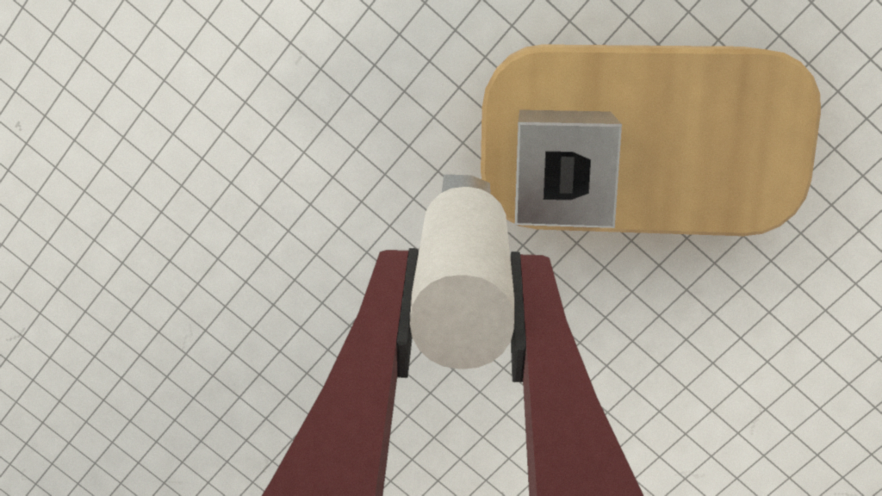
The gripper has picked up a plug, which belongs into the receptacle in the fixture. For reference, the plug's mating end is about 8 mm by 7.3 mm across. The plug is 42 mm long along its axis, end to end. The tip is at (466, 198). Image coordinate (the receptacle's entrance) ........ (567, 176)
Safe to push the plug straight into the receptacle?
Not yet. Swing the plug's back end 3.7° left and 6.9° up in the image, pivoting on its tip. Shift the plug 16 mm right and 1 mm up in the image. Then slide it straight in.
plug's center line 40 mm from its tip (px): (462, 315)
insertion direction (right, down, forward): [0.11, -0.27, 0.96]
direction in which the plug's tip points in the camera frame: [0.04, -0.39, 0.92]
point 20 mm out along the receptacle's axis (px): (573, 201)
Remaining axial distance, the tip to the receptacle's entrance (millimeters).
Can't tell exactly when looking along the axis: probably 7 to 23 mm. A side view would settle it.
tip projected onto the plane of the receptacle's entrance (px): (472, 181)
